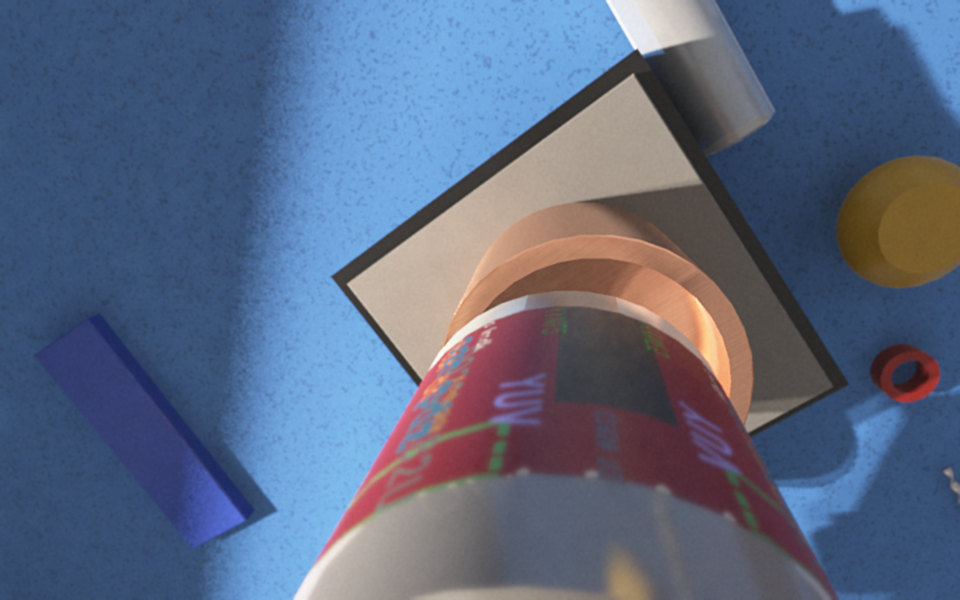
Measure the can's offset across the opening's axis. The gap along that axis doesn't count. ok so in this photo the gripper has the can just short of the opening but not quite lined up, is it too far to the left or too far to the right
too far to the left

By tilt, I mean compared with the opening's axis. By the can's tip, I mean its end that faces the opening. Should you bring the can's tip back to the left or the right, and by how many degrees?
The left, 2°
